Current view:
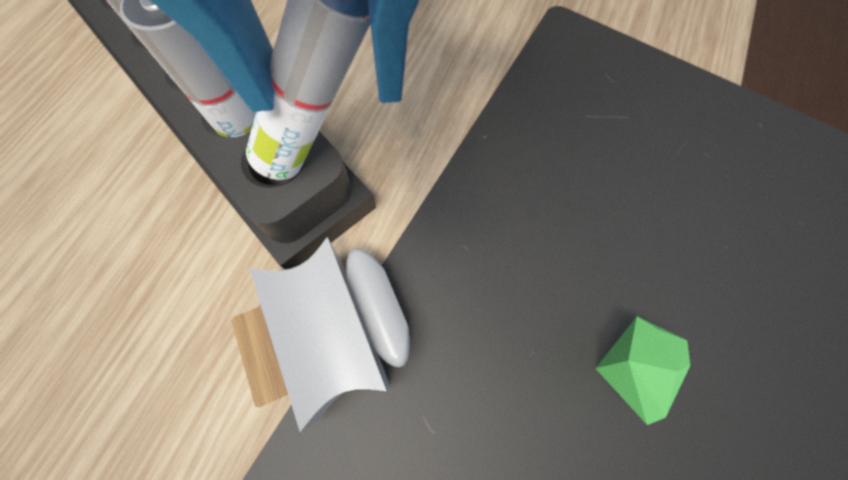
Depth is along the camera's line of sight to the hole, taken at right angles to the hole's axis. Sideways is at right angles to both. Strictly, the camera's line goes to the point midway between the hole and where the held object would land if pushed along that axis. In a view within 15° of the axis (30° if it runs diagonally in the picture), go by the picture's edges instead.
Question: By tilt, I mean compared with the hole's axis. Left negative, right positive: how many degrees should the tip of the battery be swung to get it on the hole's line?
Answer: 29.0°
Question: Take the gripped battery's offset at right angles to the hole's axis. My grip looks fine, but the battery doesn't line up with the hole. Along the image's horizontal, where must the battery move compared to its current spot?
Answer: To the left of it.
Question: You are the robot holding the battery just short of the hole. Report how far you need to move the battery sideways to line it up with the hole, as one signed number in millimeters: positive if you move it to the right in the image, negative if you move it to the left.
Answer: -1 mm
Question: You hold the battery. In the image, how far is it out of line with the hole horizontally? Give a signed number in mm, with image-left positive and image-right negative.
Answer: -1 mm
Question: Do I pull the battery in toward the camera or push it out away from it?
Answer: Push it out away from the camera, 3 mm.
